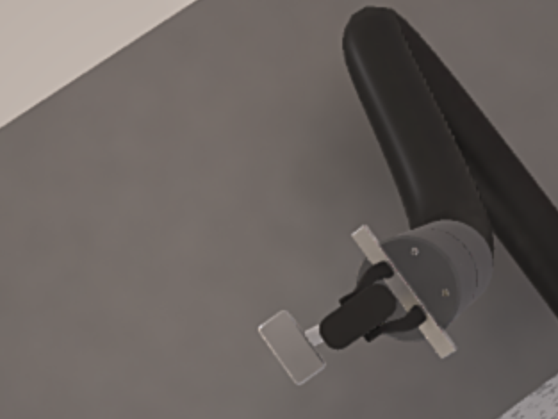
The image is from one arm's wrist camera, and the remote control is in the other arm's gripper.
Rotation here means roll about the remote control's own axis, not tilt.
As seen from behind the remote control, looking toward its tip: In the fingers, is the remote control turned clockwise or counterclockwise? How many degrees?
0°
